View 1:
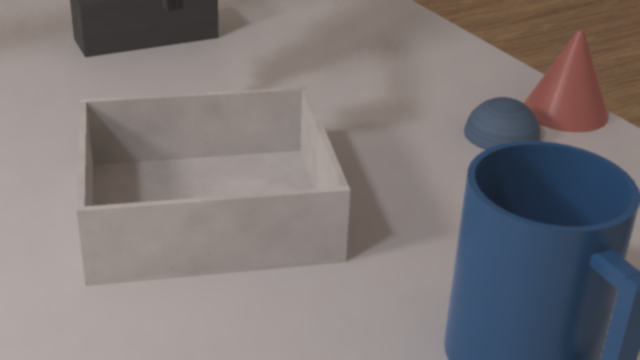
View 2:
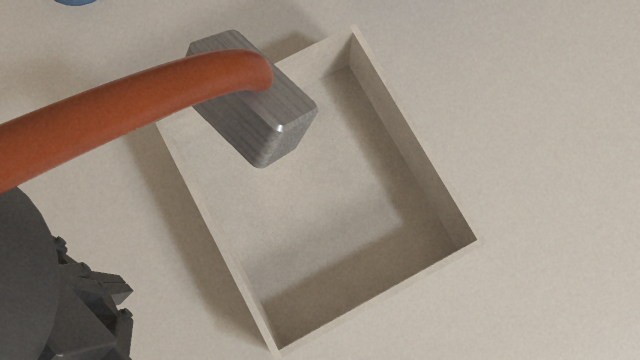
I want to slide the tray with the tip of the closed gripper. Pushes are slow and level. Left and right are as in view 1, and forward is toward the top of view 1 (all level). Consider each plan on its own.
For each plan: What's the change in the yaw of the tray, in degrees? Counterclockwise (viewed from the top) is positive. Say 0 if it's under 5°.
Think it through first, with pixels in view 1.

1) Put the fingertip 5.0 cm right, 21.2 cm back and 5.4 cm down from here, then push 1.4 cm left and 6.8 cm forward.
Center of mass: [206, 187]
Path: [222, 267] to [208, 194]
Looking along the push, its line passes 0.2 cm left of the center of mass.
That leaves almost no lever to turn it.
Answer: 0

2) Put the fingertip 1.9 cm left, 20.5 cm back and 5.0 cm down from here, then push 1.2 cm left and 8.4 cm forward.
Center of mass: [206, 187]
Path: [86, 249] to [96, 164]
Looking along the push, its line passes 6.4 cm left of the center of mass.
Pushing on the left turns it clockwise.
Answer: -28
